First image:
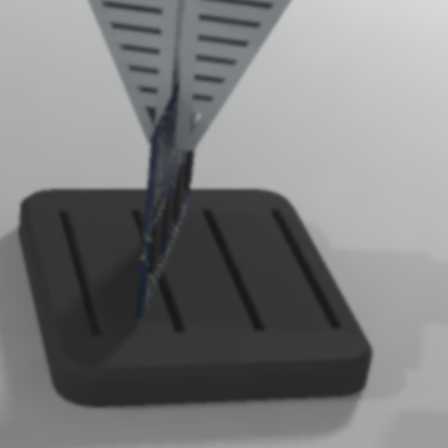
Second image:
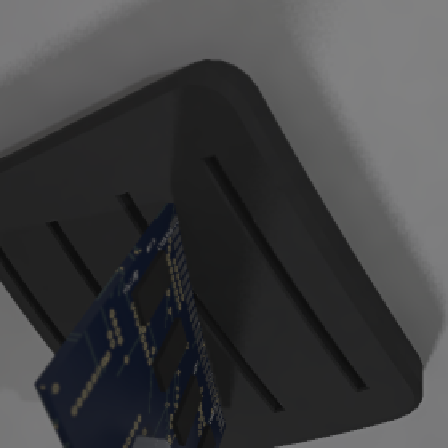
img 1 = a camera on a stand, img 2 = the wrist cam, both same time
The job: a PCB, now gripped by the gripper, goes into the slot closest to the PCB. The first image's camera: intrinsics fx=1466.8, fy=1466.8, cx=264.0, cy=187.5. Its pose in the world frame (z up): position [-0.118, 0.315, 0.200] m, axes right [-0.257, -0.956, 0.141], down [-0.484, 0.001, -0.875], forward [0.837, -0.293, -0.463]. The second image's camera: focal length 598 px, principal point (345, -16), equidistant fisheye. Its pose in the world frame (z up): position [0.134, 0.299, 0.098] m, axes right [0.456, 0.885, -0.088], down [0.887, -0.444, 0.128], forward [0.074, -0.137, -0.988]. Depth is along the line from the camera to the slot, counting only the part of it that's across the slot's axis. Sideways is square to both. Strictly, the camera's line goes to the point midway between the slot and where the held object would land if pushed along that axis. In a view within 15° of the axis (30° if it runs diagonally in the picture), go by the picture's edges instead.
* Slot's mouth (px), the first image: (156, 267)
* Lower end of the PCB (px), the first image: (164, 257)
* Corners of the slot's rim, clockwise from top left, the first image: (131, 210), (139, 210), (184, 330), (175, 331)
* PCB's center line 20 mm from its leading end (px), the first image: (170, 187)
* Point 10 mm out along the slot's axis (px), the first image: (160, 232)
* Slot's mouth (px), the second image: (204, 315)
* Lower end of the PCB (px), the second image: (197, 329)
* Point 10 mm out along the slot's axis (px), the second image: (188, 348)
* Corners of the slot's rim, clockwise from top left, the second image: (119, 198), (127, 194), (282, 408), (273, 410)
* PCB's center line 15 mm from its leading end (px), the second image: (175, 380)
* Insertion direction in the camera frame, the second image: [0.09, -0.13, 0.99]
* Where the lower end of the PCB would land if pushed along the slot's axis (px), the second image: (200, 324)
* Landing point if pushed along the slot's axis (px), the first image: (163, 263)

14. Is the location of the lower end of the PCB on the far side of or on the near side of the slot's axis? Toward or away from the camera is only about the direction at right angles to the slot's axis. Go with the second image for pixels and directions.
Far side

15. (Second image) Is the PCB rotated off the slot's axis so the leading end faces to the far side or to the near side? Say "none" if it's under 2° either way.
none

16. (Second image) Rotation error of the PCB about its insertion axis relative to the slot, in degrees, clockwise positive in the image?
+23
